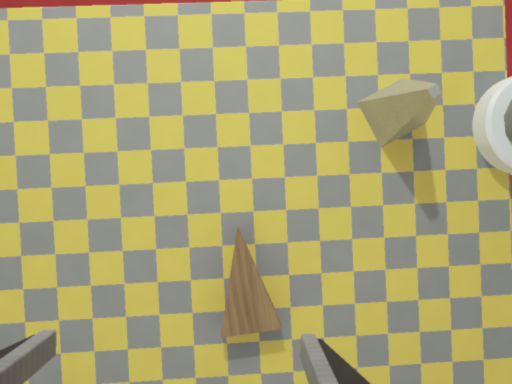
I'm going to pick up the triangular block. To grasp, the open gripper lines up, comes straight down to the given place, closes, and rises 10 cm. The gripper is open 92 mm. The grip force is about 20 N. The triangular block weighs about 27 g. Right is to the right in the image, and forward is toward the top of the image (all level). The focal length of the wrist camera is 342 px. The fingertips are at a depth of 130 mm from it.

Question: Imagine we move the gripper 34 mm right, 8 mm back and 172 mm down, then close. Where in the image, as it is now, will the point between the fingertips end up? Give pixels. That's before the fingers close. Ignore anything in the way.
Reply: (254, 263)

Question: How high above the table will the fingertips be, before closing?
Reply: 8 mm

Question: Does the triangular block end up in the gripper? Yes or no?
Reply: Yes
